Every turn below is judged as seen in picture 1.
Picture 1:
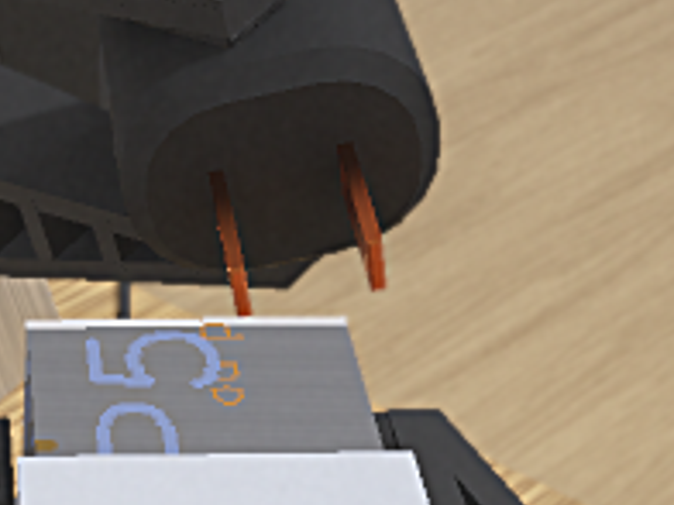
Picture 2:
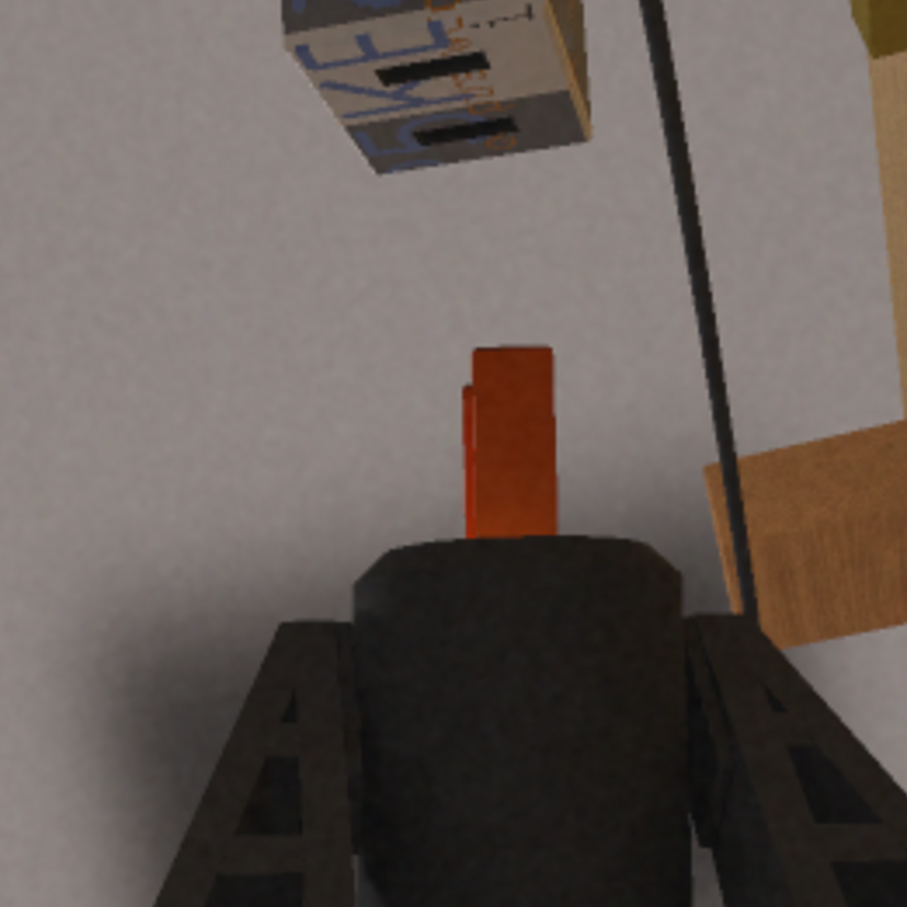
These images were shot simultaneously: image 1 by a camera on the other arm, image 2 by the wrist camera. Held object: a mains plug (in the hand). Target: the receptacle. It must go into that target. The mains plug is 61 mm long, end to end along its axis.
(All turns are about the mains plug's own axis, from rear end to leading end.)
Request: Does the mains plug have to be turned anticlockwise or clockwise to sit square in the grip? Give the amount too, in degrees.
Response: 3° anticlockwise
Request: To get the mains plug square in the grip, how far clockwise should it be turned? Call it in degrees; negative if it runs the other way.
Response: -3
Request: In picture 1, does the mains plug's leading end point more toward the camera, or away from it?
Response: toward
